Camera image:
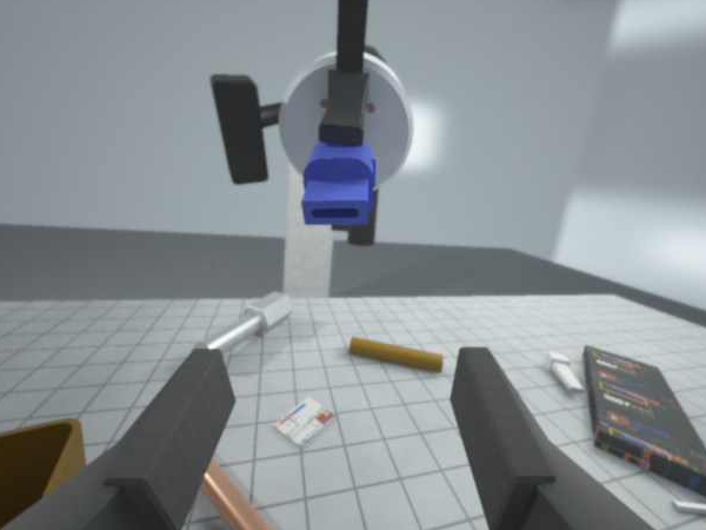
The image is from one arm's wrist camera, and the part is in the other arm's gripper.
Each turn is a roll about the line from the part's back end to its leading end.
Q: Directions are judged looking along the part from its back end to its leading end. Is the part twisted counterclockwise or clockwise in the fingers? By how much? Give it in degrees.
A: Clockwise, 6.2°

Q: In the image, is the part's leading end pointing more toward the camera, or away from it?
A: Toward

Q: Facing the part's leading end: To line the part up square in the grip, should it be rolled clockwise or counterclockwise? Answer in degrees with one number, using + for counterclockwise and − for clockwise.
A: -6.2

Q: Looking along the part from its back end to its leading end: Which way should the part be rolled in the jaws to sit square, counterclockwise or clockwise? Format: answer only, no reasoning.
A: Counterclockwise
